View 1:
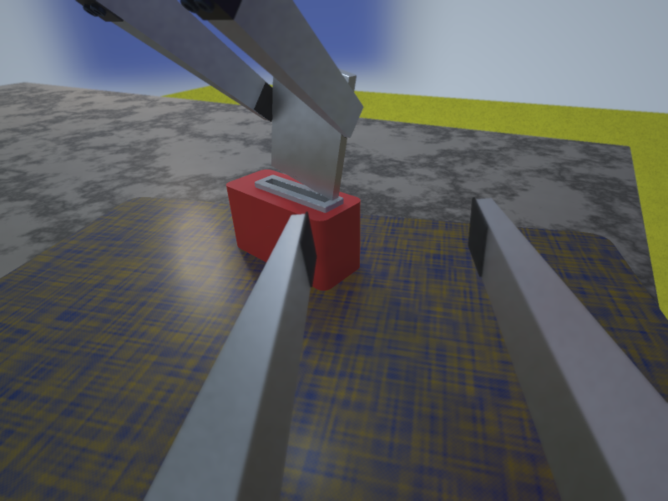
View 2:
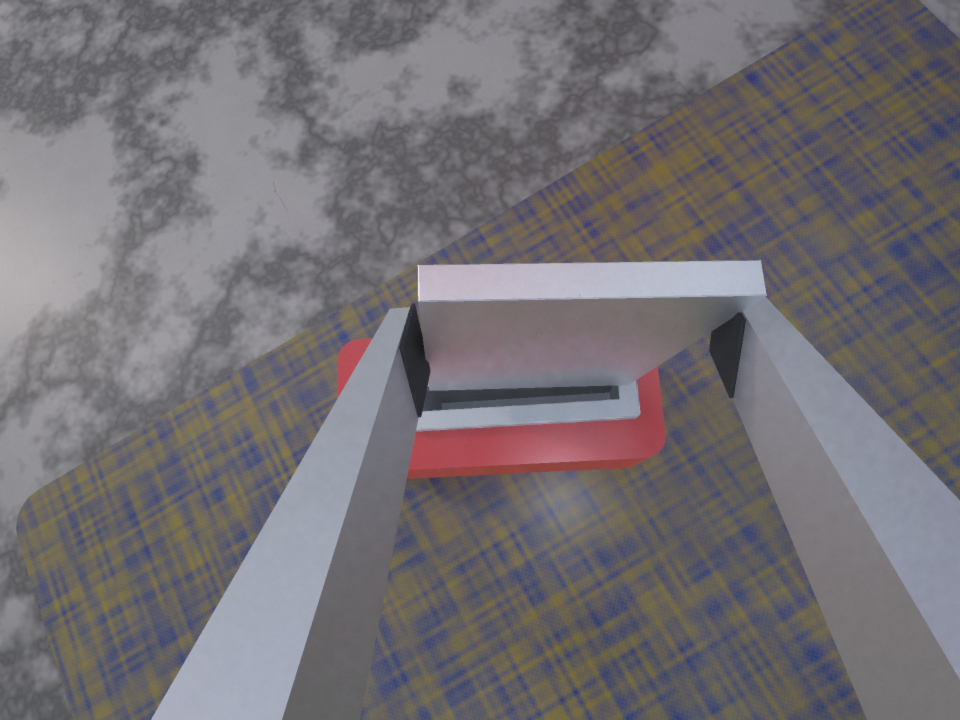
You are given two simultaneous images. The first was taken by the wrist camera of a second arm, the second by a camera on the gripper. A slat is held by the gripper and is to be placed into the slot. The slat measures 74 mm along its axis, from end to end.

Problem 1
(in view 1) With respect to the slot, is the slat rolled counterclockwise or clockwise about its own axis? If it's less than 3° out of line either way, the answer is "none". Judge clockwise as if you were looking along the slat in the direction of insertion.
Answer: none
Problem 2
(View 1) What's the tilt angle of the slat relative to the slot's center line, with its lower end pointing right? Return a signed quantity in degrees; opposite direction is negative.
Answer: -7.6
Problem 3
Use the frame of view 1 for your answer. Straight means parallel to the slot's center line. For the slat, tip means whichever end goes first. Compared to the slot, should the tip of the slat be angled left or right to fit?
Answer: Right.
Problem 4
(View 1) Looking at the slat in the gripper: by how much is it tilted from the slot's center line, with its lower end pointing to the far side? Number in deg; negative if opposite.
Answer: 8.6
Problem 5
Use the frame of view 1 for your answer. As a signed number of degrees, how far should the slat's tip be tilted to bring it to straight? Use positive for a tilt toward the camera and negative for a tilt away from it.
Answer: +8.6°
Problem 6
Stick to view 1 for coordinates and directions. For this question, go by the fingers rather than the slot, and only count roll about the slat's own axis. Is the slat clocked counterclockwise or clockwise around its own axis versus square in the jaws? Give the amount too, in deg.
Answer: 0.0°
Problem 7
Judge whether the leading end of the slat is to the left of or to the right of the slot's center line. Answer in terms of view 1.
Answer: right
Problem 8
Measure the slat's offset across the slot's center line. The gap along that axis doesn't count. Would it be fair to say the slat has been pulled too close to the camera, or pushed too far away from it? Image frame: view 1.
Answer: pulled
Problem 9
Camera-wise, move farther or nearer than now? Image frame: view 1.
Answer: Farther
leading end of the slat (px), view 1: (303, 181)
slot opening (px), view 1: (296, 189)
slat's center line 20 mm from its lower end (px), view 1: (305, 153)
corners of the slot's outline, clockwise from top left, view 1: (264, 181), (272, 178), (332, 198), (324, 202)
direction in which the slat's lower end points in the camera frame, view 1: [-0.12, 0.76, 0.63]
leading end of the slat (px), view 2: (529, 377)
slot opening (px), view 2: (517, 392)
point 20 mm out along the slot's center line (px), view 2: (511, 378)
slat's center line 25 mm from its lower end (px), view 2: (544, 355)
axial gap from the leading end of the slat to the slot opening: 5.7 mm
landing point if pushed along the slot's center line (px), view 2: (530, 381)
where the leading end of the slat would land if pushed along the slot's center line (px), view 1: (304, 189)
